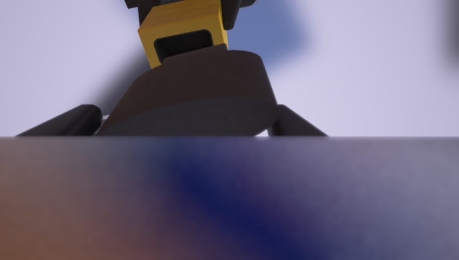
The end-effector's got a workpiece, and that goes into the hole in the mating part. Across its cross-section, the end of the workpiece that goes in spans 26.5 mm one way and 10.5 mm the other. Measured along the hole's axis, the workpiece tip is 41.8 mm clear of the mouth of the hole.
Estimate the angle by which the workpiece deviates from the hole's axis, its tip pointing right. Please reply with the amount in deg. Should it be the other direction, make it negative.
2
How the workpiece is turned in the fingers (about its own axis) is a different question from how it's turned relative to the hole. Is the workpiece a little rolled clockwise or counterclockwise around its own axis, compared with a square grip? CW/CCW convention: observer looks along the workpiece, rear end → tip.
counterclockwise
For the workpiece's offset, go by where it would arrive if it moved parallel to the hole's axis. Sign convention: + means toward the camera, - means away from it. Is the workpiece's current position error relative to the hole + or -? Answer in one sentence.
The error is +.
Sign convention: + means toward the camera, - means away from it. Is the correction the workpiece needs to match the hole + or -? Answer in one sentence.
The correction is -.
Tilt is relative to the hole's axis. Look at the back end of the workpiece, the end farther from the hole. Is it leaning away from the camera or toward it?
Toward it
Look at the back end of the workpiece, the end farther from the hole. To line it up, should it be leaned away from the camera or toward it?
Away
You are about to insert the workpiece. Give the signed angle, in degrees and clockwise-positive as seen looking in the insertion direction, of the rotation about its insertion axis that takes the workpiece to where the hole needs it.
+3°
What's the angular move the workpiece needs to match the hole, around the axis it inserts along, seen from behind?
3 degrees clockwise
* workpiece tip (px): [198, 61]
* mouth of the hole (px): [184, 48]
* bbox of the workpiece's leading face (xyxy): [165, 42, 230, 79]
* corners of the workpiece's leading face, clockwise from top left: [165, 57], [224, 42], [230, 66], [173, 79]
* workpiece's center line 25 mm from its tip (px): [192, 84]
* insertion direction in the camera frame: [-0.03, -0.60, 0.80]
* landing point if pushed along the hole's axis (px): [202, 28]
